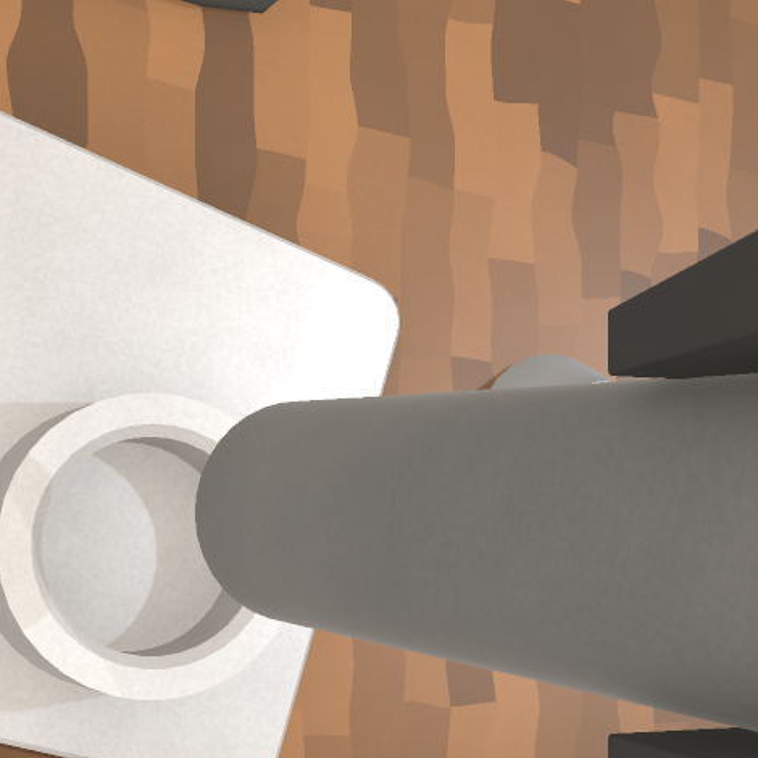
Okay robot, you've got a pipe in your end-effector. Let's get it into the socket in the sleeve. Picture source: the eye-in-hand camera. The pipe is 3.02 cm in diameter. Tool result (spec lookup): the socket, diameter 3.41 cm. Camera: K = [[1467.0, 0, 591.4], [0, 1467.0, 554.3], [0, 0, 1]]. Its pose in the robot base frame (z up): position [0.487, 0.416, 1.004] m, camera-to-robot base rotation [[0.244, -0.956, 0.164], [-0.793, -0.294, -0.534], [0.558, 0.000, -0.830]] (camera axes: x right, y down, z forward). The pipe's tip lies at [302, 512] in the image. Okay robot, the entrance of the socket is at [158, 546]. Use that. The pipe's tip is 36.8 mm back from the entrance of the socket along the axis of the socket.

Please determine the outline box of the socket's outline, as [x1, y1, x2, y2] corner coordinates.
[44, 436, 263, 656]

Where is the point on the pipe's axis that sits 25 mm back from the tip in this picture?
[388, 519]

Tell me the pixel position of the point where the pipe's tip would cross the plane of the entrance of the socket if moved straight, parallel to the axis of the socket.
[209, 517]

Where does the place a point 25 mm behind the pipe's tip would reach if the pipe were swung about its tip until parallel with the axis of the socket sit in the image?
[382, 507]

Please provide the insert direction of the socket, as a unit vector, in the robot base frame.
[0.00, 0.00, -1.00]

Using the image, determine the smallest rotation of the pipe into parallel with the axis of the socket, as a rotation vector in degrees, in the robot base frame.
[-3, 3, 0]

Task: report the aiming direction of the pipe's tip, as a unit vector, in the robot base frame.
[0.05, 0.05, -1.00]

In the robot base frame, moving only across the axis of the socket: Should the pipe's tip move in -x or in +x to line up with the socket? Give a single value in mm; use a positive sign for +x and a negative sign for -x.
-6.7

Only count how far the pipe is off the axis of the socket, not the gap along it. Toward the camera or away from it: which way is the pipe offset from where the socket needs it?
Away

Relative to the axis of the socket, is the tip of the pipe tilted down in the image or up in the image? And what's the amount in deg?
3 degrees up

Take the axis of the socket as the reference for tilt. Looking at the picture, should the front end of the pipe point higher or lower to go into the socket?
lower

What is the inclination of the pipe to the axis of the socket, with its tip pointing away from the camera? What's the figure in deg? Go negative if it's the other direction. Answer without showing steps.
-2

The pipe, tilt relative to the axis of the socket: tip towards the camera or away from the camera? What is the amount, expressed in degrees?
2 degrees towards
